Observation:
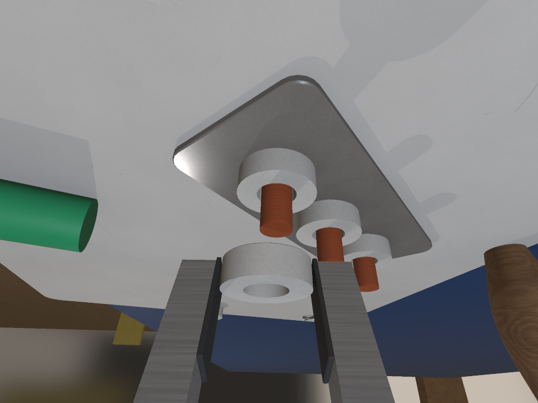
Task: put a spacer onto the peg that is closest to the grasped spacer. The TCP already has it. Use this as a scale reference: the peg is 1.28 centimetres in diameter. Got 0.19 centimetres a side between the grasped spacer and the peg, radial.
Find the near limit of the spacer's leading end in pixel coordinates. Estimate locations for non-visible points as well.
[266, 242]
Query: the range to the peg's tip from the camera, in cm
11.6 cm
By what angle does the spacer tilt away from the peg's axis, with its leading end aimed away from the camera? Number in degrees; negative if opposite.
1
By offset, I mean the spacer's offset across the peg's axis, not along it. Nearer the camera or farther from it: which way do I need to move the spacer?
Nearer the camera.
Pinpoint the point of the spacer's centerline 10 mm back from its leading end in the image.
[266, 287]
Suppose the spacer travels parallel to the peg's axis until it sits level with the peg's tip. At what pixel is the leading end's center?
[267, 234]
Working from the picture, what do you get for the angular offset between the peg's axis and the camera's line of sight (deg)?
63°
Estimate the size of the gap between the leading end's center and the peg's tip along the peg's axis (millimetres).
11 mm
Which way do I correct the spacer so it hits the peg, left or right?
right
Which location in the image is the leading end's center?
[266, 261]
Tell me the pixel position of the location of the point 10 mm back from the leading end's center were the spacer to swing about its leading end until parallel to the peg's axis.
[266, 287]
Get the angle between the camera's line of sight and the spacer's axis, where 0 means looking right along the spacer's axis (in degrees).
68°
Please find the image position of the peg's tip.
[276, 230]
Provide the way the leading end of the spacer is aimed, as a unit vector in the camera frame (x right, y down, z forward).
[0.01, -0.83, 0.55]
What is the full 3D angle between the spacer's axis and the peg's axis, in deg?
1°
